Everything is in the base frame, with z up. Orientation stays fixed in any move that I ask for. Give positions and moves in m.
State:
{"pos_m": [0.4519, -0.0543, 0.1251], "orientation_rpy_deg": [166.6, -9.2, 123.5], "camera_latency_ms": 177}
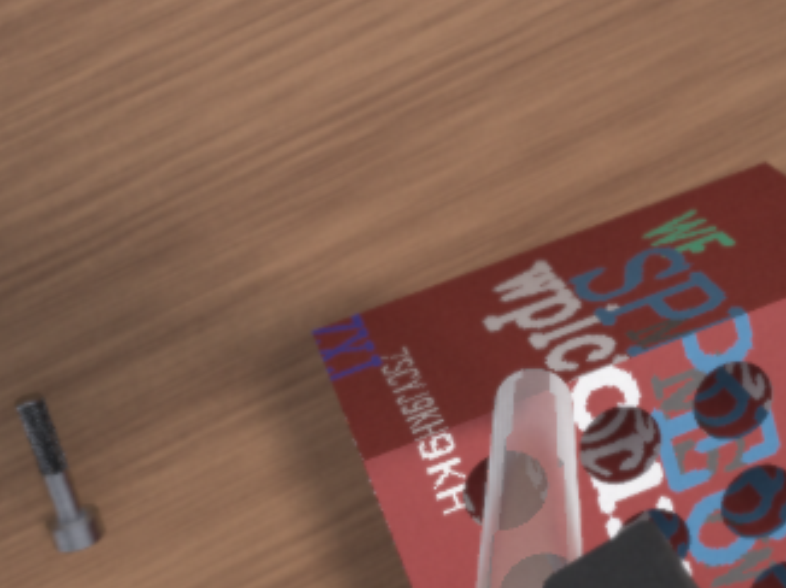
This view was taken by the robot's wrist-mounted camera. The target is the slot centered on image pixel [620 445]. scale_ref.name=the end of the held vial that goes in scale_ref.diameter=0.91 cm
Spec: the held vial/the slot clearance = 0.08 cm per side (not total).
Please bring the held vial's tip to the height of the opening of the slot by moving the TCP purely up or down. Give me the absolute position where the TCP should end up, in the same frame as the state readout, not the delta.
[0.4519, -0.0543, 0.1163]

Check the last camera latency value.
177 ms

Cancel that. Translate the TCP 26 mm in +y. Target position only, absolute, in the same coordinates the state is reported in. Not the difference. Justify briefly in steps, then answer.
Now at [0.4519, -0.0543, 0.1251]
Move by [0.0000, 0.0260, 0.0000]
x: 0.4519 + 0.0000 = 0.4519
y: -0.0543 + 0.0260 = -0.0283
z: 0.1251 + 0.0000 = 0.1251
=> [0.4519, -0.0283, 0.1251]
